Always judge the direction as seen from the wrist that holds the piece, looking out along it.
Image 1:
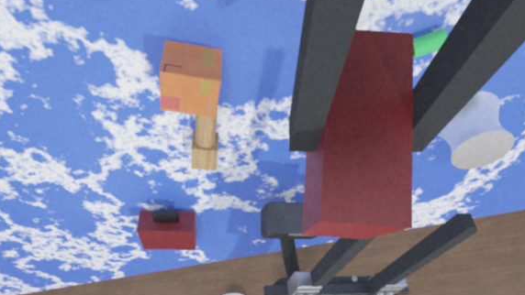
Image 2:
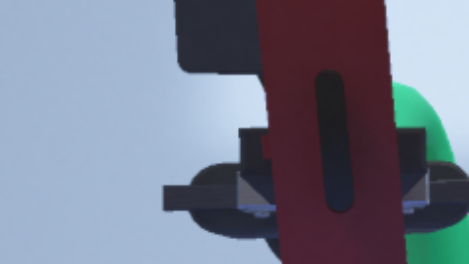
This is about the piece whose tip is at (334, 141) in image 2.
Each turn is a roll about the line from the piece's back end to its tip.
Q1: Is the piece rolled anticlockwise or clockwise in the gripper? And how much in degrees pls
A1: 4° clockwise
